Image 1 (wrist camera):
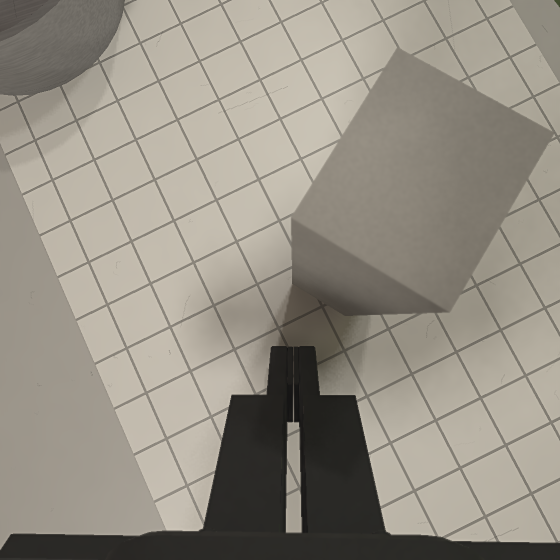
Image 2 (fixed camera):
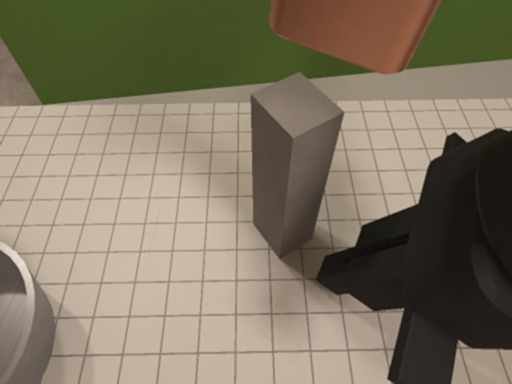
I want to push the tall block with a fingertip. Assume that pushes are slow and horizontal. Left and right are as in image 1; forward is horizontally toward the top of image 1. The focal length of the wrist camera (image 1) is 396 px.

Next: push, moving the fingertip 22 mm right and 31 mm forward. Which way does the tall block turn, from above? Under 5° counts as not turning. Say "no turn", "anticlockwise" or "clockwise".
anticlockwise

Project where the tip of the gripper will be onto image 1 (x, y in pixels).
(346, 289)

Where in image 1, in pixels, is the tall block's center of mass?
(358, 245)

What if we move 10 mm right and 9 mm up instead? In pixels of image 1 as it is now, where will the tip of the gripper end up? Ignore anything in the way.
(320, 367)

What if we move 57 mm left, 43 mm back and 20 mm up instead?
(132, 493)
